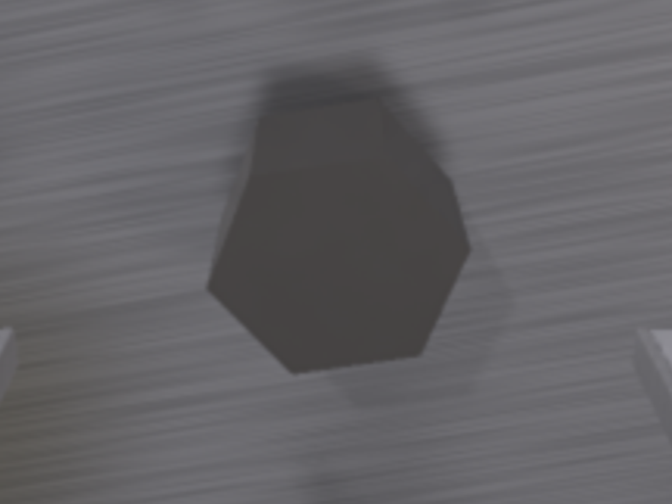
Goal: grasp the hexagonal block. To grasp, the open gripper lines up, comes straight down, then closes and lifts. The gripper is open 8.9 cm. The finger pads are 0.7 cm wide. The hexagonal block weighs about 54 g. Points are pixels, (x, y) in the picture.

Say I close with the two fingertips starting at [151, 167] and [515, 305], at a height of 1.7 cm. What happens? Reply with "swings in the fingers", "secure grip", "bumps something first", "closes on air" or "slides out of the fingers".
secure grip
